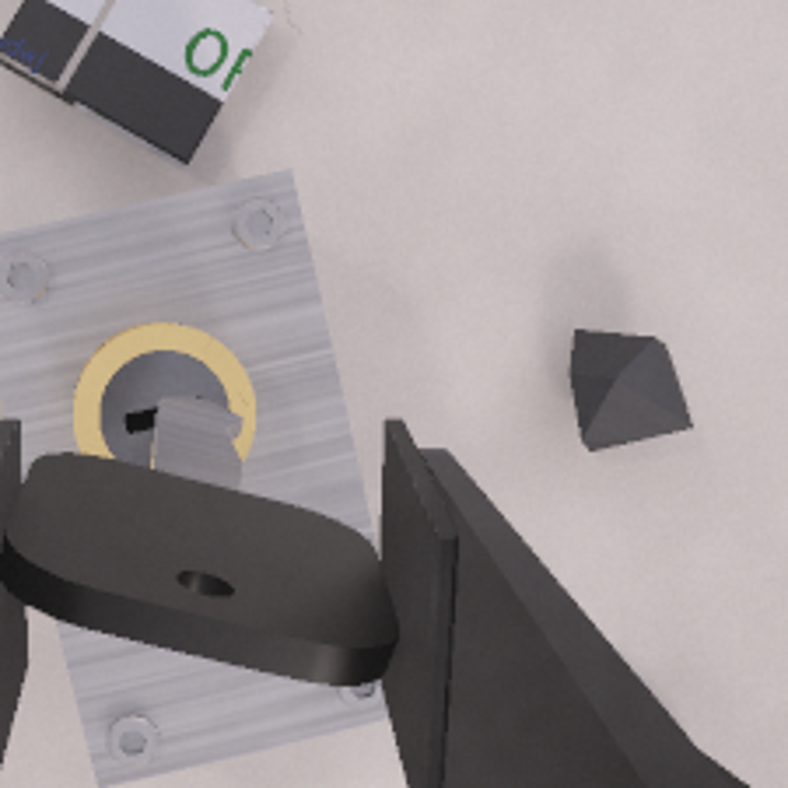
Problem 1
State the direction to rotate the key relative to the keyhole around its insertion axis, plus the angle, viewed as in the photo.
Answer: counterclockwise, 28°
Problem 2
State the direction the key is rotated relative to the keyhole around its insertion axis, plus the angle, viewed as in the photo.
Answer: clockwise, 28°
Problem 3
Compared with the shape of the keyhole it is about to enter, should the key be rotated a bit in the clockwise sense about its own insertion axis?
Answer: No
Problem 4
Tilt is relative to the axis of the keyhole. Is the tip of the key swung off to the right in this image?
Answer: Yes.
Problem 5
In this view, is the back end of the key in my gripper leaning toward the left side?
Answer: Yes
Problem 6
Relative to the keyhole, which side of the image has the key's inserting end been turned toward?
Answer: Right
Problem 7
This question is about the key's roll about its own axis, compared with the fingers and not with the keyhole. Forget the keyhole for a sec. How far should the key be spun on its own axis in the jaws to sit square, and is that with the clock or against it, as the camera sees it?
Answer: 15 degrees against the clock
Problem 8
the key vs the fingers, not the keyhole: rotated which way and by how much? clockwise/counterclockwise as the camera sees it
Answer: clockwise, 15°
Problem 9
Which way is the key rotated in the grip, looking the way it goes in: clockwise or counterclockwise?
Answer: clockwise
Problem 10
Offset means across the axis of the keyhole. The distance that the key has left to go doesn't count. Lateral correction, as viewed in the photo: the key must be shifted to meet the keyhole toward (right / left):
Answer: Left
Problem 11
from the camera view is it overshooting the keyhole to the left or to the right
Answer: to the right
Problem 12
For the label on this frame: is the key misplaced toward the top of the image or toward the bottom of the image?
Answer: Top
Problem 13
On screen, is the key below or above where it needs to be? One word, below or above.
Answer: above
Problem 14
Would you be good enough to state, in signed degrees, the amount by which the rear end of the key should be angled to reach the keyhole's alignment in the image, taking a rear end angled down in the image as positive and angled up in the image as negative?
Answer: -11°
